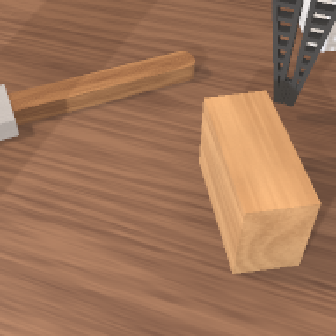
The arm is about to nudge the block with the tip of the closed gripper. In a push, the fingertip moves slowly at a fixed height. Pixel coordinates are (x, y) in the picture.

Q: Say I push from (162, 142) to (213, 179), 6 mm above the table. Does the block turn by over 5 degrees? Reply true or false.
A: true
